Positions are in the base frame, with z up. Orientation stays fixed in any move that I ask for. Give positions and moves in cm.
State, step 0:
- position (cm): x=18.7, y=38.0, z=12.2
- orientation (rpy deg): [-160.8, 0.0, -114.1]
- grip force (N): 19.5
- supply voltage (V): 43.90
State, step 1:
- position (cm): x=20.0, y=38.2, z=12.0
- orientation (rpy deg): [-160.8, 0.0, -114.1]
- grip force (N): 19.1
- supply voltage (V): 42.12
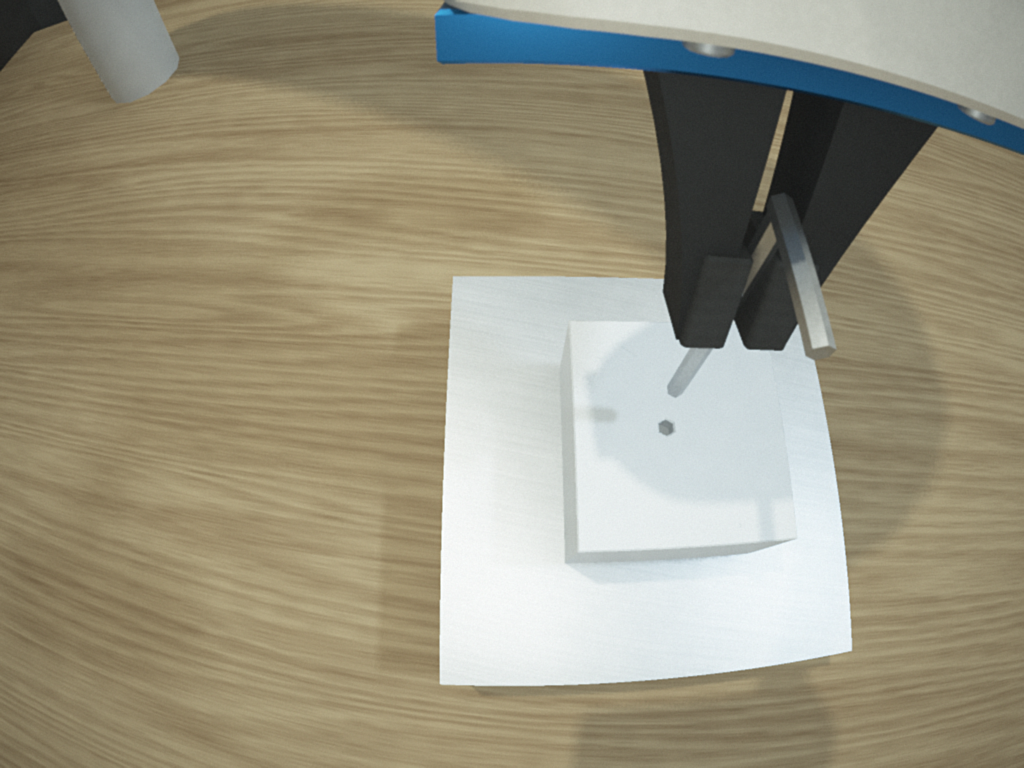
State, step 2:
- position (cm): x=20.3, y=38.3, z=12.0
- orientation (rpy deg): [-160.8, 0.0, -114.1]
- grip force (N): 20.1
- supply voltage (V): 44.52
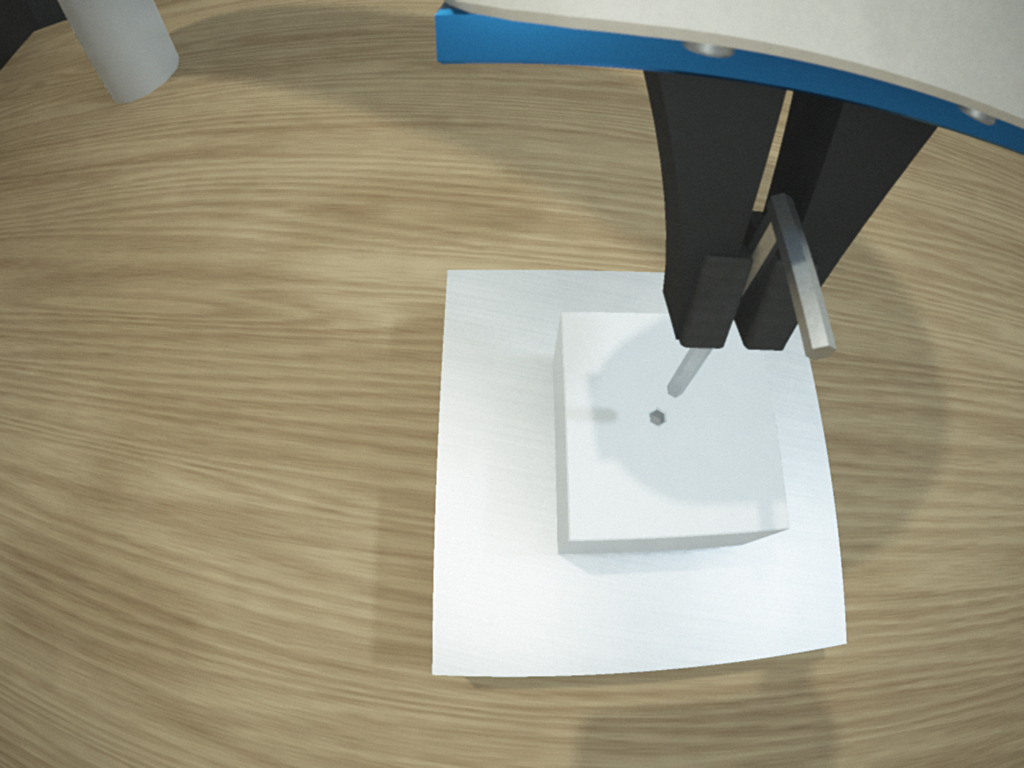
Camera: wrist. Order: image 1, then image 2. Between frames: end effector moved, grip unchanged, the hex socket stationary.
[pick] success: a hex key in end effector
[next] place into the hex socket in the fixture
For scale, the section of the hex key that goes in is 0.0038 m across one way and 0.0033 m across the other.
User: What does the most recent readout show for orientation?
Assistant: [-160.8, 0.0, -114.1]
